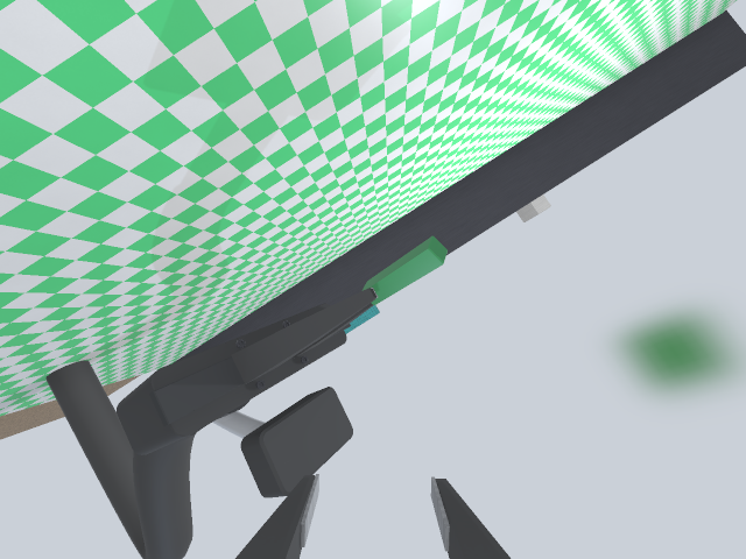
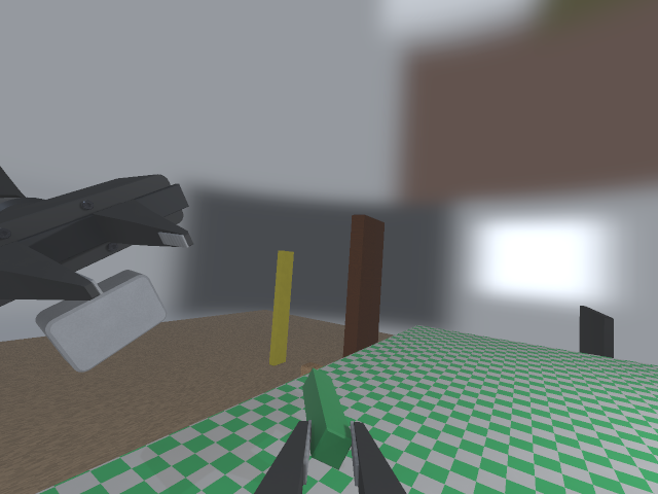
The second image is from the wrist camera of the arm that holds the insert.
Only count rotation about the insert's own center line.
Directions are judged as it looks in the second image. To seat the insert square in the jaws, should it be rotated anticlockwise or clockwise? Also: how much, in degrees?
Anticlockwise, 27.9°
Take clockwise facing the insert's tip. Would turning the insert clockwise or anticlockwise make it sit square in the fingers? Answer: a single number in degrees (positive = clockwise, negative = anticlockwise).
27.9
